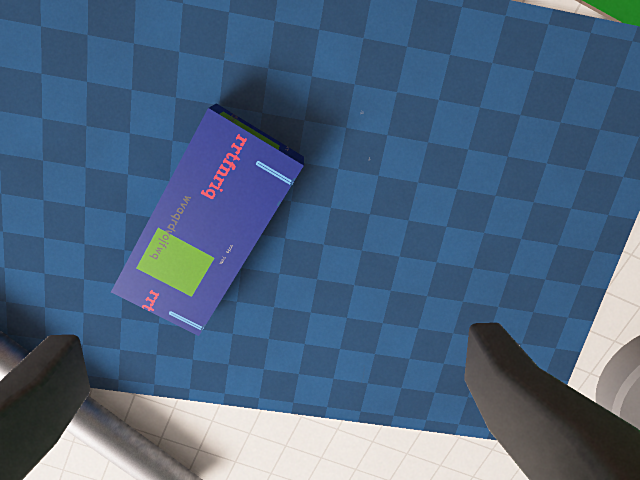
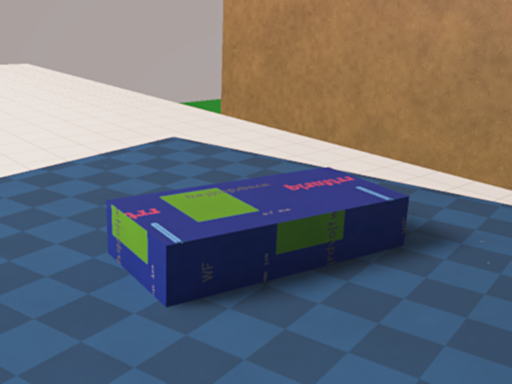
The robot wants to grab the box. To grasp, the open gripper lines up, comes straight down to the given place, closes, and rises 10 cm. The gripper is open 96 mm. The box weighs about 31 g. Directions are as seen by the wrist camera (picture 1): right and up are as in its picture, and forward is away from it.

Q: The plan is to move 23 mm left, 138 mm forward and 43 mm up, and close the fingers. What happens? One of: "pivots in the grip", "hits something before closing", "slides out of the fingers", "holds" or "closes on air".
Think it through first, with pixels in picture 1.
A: Open fingertips: (163, 217) and (346, 213)
Their height above the table: 8 mm
Way in: a finger hits the box at (143, 242).
Answer: hits something before closing
